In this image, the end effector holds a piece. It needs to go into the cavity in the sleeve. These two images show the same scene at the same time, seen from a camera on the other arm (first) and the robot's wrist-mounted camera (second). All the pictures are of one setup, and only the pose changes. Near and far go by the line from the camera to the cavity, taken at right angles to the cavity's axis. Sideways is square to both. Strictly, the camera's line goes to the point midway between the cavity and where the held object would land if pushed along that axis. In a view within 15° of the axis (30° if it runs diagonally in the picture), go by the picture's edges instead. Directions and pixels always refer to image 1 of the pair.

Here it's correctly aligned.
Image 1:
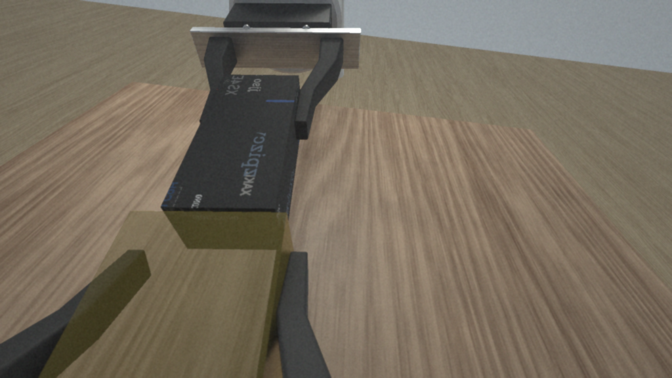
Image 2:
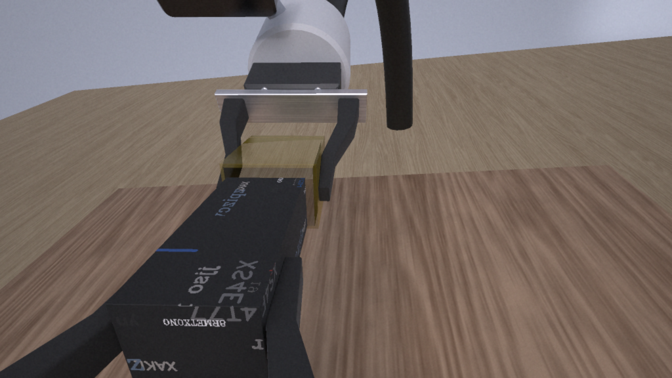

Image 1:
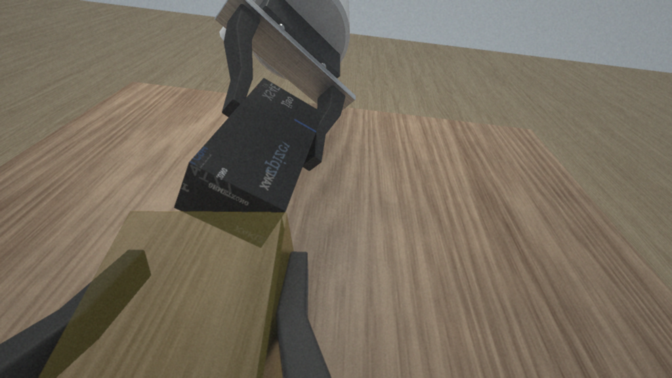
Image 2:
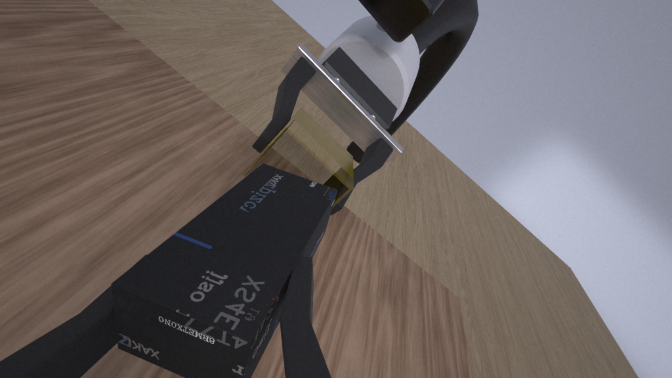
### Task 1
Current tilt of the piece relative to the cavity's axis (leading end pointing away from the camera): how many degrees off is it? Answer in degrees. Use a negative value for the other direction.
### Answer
-6.6
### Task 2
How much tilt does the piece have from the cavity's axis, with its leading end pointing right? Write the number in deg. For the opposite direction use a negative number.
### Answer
-10.2
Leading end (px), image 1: (228, 209)
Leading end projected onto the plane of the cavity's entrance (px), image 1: (217, 245)
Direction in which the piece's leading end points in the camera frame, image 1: [-0.13, 0.61, -0.78]

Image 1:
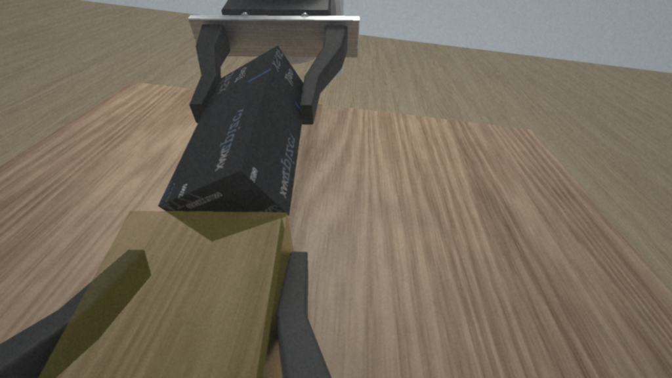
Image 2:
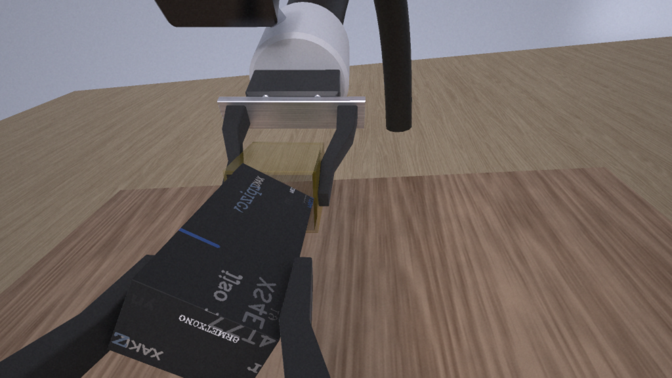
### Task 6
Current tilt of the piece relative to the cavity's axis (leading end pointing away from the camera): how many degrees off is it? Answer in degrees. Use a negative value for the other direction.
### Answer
0.0
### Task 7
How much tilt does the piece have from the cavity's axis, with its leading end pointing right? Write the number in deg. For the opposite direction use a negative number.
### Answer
0.0
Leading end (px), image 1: (224, 211)
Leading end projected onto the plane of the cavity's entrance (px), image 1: (217, 234)
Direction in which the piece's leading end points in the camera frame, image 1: [-0.01, 0.75, -0.67]

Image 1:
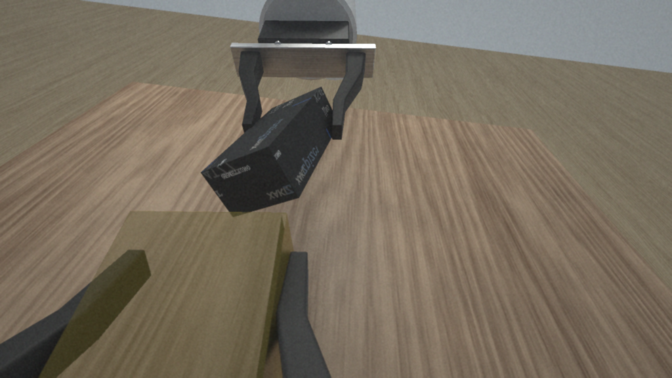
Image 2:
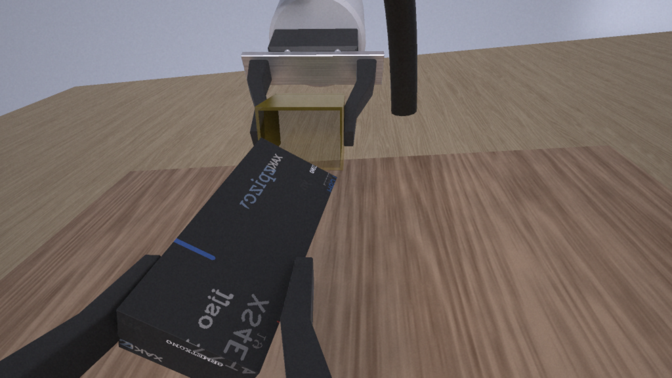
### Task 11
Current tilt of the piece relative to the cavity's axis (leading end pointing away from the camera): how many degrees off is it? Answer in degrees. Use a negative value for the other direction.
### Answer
-9.7
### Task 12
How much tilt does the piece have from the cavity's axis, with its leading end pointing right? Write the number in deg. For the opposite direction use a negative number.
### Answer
-16.0
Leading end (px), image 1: (248, 185)
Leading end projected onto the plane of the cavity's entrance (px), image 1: (230, 255)
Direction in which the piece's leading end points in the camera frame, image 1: [-0.21, 0.54, -0.82]
